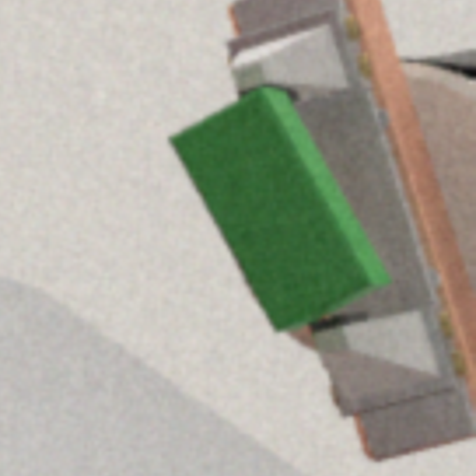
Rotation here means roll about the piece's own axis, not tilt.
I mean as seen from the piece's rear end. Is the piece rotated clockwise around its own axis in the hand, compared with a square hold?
yes
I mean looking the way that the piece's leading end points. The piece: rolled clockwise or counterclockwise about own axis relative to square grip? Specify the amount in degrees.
clockwise, 12°
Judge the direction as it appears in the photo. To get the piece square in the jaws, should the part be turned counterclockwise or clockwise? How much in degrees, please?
clockwise, 12°
